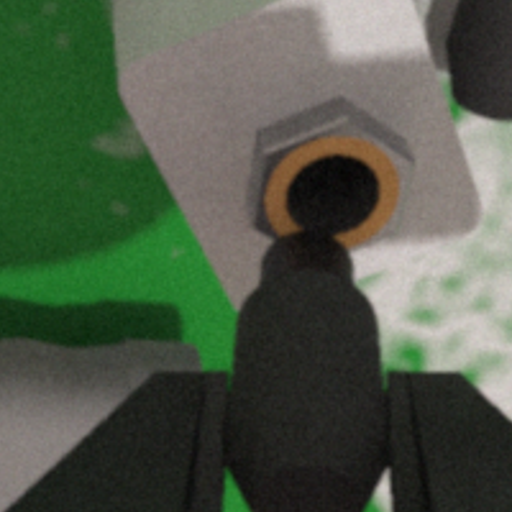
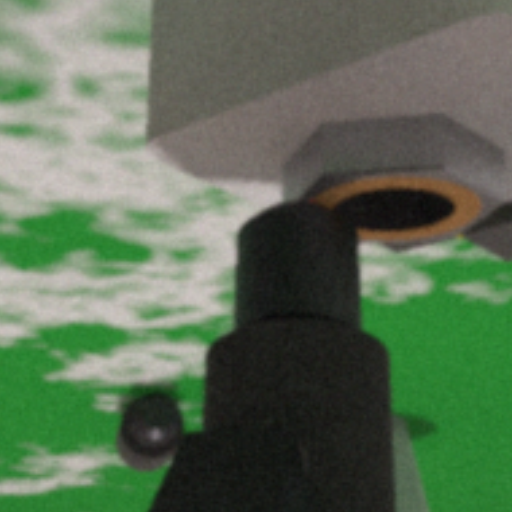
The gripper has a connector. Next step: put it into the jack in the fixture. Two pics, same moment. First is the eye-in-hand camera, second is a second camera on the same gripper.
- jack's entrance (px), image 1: [333, 196]
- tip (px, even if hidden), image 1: [307, 262]
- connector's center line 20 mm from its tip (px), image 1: [307, 362]
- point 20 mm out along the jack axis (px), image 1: [366, 295]
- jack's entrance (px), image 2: [393, 210]
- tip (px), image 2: [297, 222]
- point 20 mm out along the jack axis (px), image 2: [402, 420]
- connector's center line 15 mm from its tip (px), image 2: [297, 370]
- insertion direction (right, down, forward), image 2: [-0.01, -0.92, 0.40]
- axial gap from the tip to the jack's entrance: 1.4 mm
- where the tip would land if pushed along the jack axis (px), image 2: [297, 209]
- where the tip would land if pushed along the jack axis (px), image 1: [305, 256]
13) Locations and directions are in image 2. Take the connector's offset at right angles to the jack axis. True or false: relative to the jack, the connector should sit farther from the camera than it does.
True
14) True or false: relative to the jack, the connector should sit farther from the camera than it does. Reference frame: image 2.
True
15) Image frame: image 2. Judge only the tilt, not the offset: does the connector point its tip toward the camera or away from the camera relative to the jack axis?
away
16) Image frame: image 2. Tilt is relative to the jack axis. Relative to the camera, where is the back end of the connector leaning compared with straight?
Toward the camera
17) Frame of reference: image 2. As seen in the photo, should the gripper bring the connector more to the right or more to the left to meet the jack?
It should bring it more to the right.
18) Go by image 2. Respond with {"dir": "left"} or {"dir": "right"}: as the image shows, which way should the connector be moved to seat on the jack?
{"dir": "right"}
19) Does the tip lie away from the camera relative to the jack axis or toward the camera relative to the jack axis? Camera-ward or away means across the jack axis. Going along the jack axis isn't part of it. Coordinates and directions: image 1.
away
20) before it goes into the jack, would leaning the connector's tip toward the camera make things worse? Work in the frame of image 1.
no
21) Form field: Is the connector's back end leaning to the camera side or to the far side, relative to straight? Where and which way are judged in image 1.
The back end leans 4.9° to the camera side.
